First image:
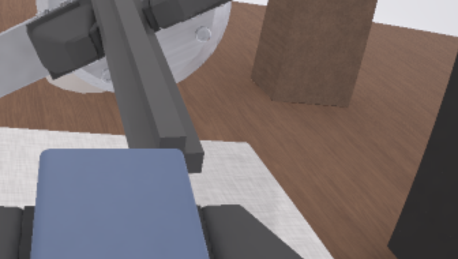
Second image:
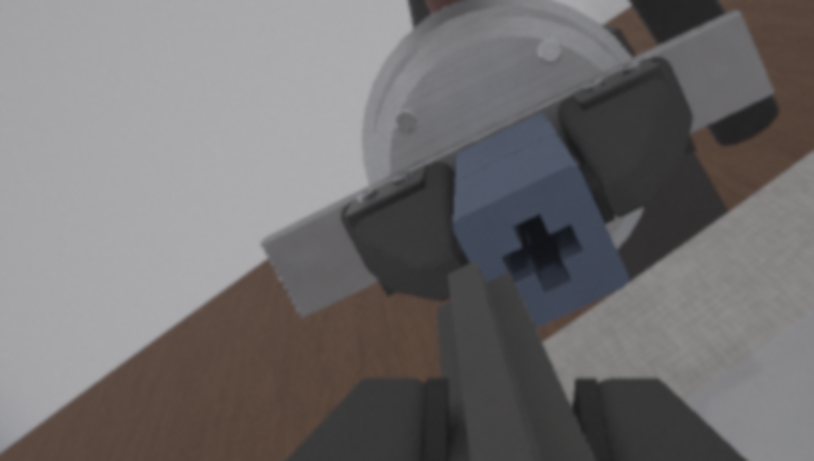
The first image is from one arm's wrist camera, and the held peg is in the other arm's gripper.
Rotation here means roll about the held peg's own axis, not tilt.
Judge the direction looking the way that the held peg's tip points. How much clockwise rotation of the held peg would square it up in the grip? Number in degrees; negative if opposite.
+26.9
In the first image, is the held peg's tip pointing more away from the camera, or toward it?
Toward
